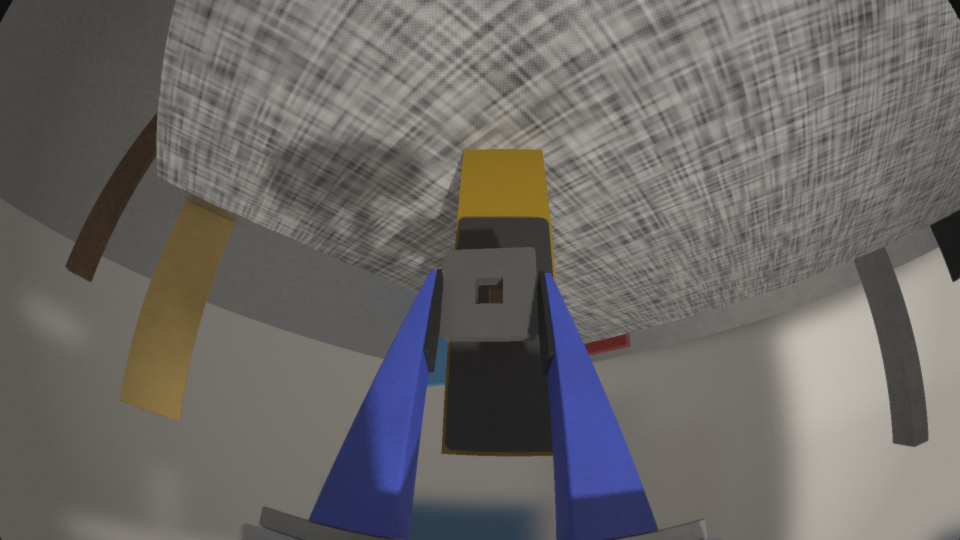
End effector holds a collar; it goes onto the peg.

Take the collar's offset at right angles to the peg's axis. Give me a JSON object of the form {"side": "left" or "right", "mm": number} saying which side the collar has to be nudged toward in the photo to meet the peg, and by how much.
{"side": "right", "mm": 3.9}
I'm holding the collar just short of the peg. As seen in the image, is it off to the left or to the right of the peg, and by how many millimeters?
To the left, 3.9 mm
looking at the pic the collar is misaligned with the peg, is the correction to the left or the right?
to the right
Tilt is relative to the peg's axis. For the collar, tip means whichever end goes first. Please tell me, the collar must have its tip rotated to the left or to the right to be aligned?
To the left.
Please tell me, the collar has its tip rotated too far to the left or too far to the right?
Too far to the right.
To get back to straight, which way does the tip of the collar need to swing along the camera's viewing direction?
Toward the camera
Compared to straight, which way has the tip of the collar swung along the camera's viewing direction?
Away from the camera
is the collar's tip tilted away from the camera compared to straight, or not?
yes
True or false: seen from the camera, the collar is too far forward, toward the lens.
True
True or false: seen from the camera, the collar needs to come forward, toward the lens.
False
